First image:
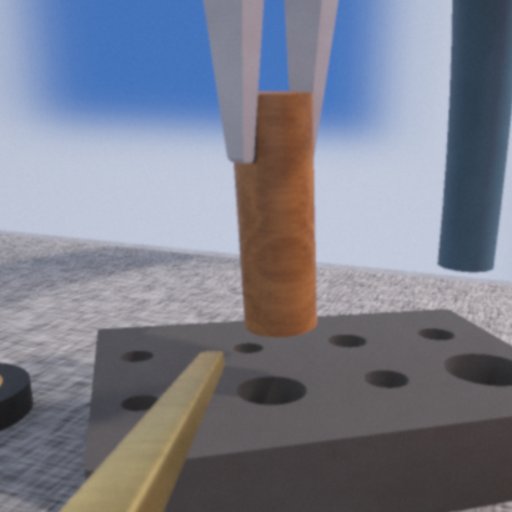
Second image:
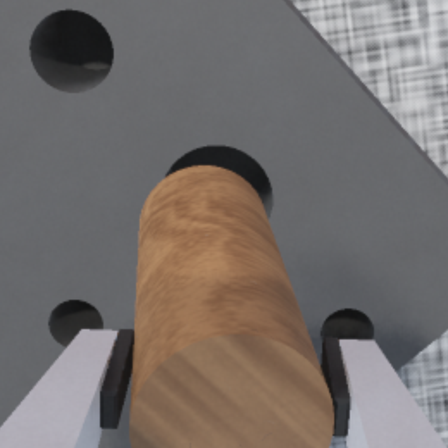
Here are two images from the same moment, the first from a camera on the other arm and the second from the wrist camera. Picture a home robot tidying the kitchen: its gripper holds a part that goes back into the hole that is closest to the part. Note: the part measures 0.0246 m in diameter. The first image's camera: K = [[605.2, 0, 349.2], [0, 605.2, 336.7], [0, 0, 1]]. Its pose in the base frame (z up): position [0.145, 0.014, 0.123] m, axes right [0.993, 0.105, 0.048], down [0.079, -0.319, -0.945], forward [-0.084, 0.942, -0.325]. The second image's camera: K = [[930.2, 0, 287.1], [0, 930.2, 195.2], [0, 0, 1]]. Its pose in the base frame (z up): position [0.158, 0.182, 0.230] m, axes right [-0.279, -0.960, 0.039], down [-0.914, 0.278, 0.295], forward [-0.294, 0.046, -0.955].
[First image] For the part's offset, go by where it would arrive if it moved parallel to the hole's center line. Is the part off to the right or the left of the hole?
It's off to the right.

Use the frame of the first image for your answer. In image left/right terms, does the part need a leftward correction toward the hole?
Yes

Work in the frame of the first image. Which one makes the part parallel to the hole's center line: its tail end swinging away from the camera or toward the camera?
away

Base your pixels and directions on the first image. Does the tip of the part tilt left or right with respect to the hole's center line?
right

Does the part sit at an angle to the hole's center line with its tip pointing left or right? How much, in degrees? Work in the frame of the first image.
right, 3°

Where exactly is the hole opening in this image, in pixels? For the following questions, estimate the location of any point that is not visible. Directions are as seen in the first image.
(272, 390)

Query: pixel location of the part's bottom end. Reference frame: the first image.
(281, 322)

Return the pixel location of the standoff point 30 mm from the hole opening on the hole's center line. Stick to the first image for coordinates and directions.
(272, 308)

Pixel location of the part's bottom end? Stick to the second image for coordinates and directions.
(203, 226)

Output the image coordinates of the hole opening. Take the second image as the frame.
(216, 199)

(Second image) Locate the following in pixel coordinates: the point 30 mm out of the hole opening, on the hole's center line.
(211, 247)

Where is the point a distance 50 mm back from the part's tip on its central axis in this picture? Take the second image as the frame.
(220, 341)

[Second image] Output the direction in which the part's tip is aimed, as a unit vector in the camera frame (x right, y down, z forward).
[-0.13, -0.30, 0.94]

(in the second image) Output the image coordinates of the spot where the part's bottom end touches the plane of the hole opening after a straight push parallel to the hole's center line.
(208, 189)

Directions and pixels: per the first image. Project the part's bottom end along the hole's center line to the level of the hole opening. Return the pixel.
(280, 389)
